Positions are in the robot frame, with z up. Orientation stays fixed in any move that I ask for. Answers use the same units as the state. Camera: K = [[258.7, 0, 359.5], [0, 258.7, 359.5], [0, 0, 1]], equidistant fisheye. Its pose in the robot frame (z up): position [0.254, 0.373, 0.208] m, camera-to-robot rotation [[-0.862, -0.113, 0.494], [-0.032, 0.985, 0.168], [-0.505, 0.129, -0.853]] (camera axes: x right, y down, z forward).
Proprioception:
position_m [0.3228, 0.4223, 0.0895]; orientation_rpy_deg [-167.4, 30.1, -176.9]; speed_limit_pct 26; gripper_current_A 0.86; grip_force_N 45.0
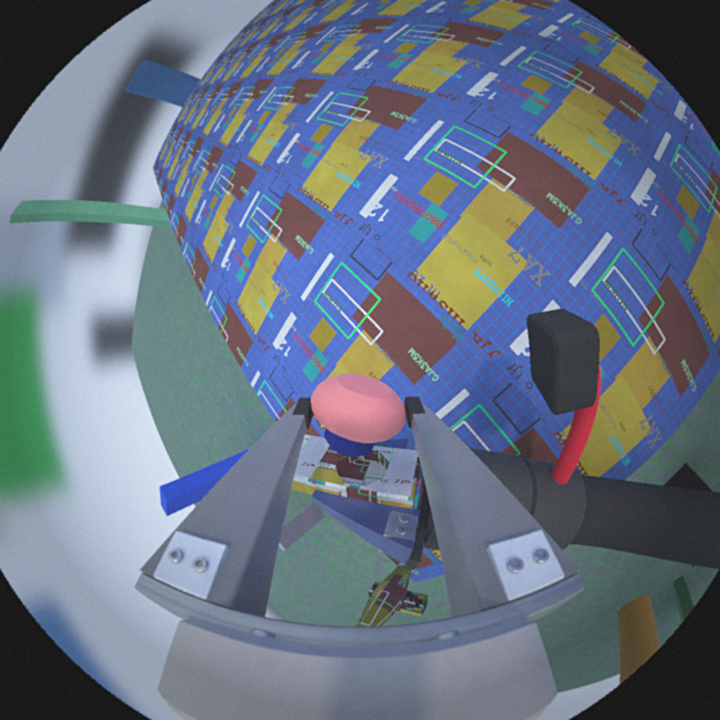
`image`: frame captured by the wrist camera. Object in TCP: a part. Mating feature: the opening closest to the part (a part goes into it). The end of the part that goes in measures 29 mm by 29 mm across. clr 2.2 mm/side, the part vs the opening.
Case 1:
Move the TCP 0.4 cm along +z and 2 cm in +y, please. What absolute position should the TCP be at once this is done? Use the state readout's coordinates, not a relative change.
[0.3228, 0.4423, 0.0935]

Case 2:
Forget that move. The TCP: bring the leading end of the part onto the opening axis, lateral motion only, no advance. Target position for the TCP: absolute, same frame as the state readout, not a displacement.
[0.3185, 0.4213, 0.0850]

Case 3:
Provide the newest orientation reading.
[-167.4, 30.1, -176.9]
